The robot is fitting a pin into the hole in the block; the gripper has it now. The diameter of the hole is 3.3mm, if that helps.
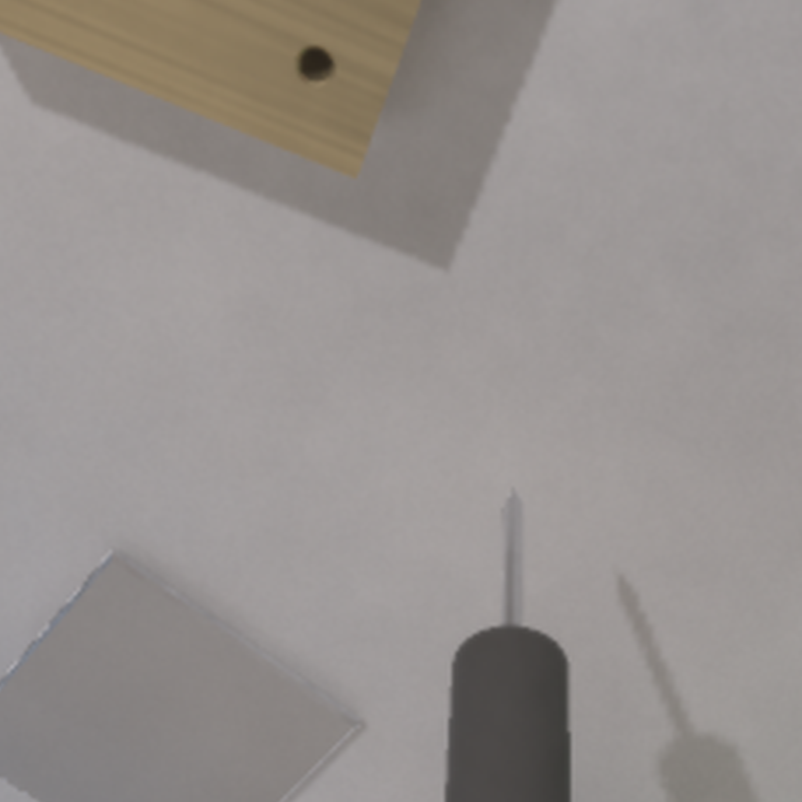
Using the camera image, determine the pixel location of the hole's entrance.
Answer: (315, 65)
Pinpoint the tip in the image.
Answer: (514, 488)
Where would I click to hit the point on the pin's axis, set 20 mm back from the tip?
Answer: (511, 613)
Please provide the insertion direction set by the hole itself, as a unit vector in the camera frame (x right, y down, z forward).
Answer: [0.00, -0.57, 0.82]
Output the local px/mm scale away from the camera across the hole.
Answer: 10.5
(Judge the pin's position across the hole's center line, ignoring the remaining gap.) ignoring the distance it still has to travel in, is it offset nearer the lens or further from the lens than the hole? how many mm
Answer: further from the lens, 35.2 mm
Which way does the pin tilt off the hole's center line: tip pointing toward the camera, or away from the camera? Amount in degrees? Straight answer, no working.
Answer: toward, 9 deg
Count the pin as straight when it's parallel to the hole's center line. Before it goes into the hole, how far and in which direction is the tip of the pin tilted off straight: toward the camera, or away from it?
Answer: 9° toward the camera
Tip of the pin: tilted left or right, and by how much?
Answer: Left by 3°
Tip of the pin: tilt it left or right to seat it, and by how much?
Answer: Right by 3°
